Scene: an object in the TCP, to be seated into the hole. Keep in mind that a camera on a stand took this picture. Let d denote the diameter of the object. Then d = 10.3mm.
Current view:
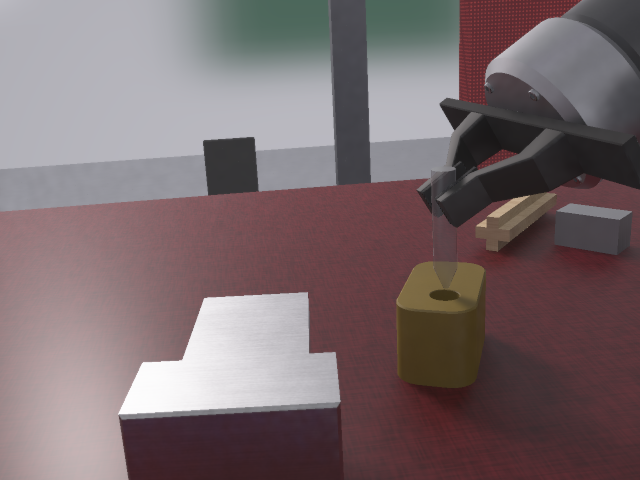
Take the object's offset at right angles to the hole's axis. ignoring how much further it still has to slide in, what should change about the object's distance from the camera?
make it closer
